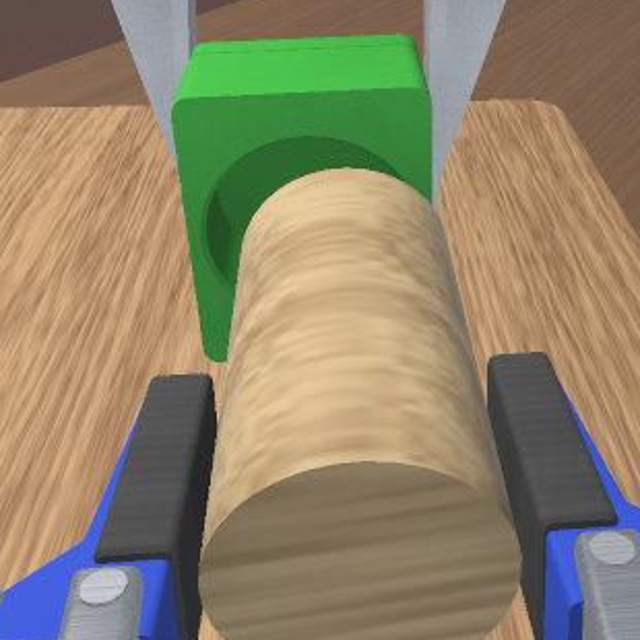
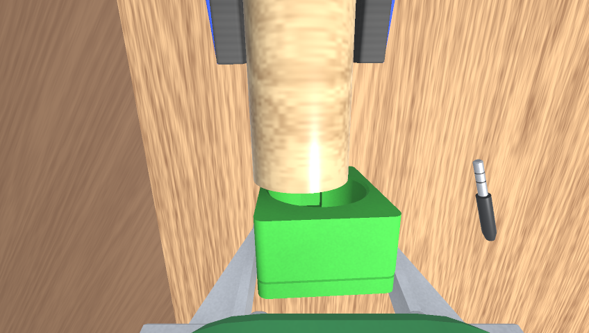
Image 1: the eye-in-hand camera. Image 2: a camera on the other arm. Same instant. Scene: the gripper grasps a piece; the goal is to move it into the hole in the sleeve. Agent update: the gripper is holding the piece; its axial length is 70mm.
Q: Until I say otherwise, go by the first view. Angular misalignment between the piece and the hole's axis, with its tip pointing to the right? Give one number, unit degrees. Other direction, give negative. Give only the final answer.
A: 0

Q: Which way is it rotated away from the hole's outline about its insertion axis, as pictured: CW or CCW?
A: CCW

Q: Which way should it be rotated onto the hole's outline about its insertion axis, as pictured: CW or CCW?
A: CW

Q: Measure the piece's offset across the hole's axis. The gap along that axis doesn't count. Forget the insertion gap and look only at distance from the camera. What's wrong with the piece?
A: Too far from the camera.

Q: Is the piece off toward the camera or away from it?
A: away

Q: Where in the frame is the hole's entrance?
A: (311, 234)

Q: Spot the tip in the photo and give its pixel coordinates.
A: (345, 259)

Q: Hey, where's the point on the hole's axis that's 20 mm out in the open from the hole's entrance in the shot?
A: (310, 296)

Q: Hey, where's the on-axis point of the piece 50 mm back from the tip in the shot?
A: (355, 455)

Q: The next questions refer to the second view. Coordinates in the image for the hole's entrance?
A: (316, 185)

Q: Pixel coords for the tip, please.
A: (300, 176)

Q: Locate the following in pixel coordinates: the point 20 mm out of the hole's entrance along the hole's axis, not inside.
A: (317, 137)

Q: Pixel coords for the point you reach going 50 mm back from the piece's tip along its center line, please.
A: (299, 47)

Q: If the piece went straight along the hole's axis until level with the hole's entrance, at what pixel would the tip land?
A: (300, 182)

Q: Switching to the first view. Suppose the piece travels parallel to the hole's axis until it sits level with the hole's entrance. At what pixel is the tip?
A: (345, 251)
